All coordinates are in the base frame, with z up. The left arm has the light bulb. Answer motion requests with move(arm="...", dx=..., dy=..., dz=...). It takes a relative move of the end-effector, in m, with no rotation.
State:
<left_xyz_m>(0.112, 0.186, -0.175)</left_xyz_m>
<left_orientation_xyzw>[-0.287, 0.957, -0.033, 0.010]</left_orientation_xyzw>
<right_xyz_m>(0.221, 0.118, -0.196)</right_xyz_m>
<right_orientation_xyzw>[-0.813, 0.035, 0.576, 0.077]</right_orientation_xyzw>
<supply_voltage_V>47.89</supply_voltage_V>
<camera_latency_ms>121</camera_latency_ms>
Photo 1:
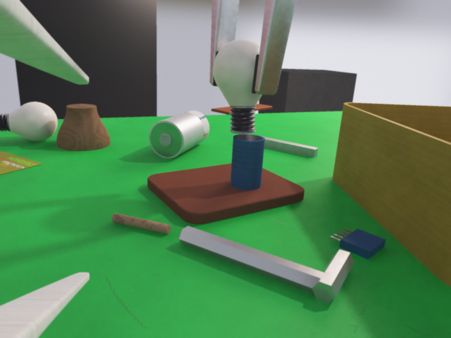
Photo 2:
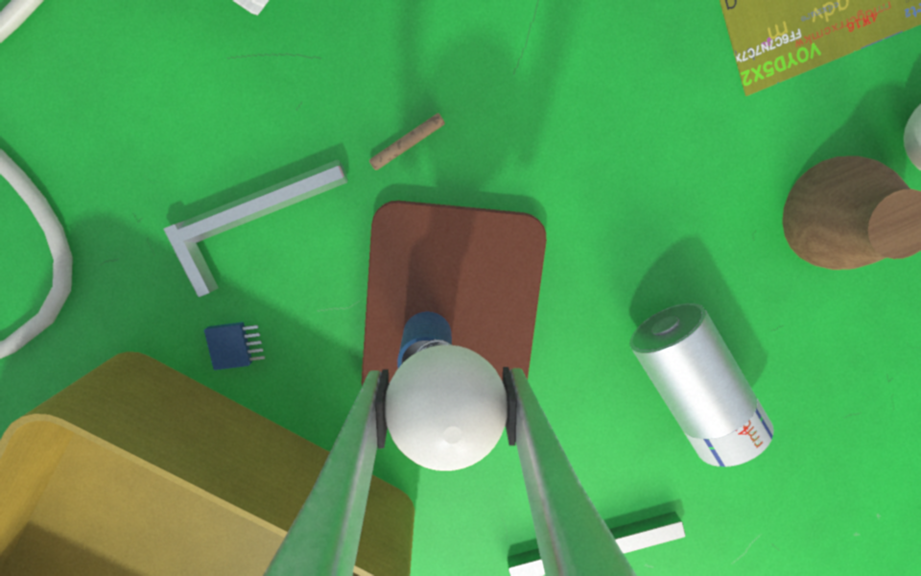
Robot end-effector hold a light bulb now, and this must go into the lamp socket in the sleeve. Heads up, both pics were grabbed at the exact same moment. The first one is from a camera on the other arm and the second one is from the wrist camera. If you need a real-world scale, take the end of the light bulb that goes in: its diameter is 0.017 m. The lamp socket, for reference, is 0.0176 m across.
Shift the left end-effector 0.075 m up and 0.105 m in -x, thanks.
move(arm="left", dx=-0.105, dy=0.000, dz=0.075)
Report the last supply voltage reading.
47.89 V
